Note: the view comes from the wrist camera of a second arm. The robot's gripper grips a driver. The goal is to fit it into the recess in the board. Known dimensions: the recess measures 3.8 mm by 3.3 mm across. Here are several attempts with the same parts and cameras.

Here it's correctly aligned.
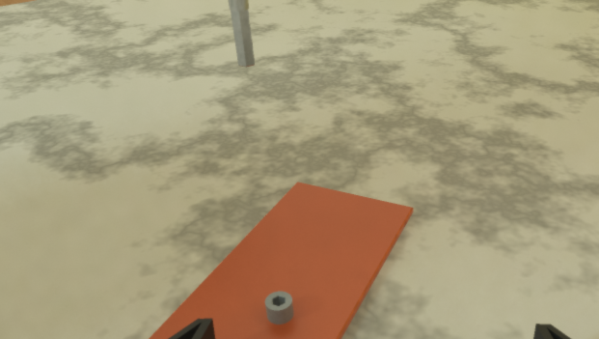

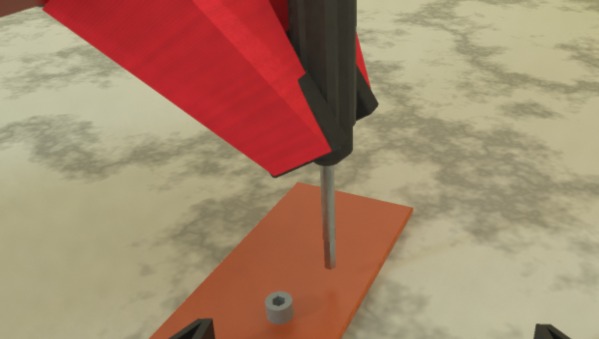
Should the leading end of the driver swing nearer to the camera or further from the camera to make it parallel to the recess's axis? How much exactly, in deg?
further, 1 deg
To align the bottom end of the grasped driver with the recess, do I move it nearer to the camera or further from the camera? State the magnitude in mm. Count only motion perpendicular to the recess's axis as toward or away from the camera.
nearer, 11.4 mm
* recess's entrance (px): (278, 300)
